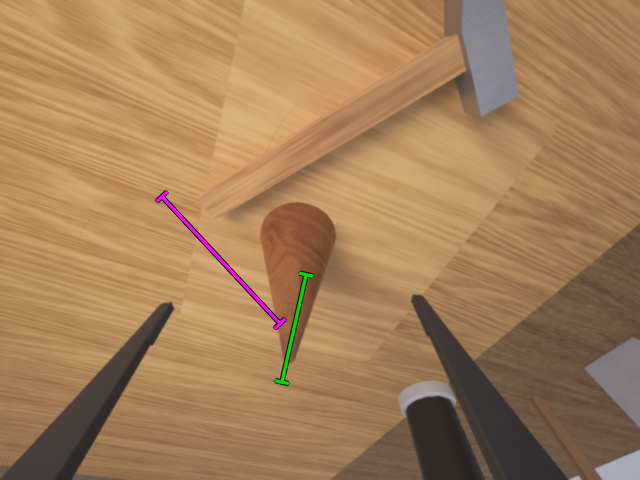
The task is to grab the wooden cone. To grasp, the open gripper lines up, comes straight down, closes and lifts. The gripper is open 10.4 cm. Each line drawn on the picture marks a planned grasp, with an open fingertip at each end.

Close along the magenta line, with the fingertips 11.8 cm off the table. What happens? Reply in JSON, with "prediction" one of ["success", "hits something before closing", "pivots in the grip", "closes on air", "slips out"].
{"prediction": "hits something before closing"}

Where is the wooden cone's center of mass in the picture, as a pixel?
[296, 258]
